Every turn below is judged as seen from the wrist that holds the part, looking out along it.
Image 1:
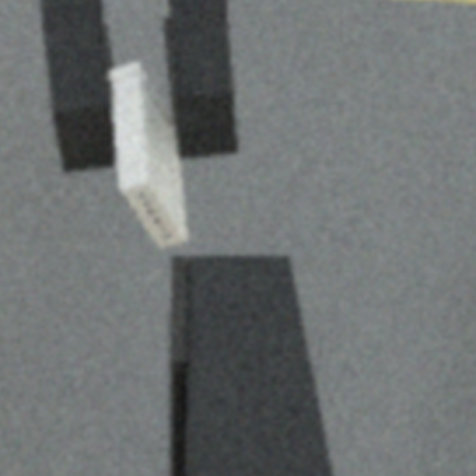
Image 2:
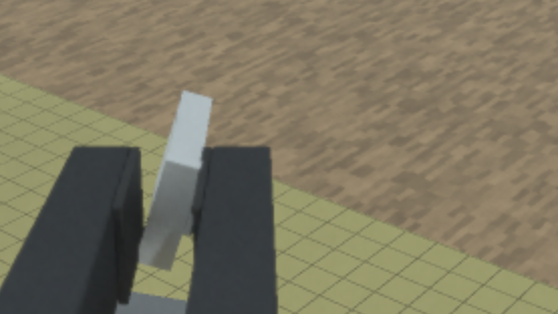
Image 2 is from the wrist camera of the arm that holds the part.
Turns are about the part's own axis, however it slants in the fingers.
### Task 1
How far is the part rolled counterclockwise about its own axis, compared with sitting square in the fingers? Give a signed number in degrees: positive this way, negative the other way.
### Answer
-17
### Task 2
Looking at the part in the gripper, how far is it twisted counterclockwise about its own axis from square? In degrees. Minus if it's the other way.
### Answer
-17
